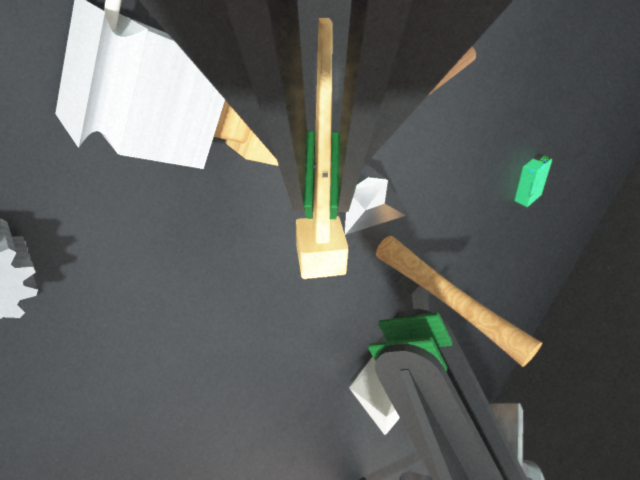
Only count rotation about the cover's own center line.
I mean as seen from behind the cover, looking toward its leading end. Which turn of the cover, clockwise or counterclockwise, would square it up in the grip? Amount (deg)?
10° clockwise
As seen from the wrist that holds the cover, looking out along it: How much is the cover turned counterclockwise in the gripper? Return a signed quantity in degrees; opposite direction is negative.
10
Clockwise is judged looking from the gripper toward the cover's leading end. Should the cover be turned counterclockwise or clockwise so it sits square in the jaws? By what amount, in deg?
10° clockwise
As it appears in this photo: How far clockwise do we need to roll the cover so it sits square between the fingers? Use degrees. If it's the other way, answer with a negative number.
10
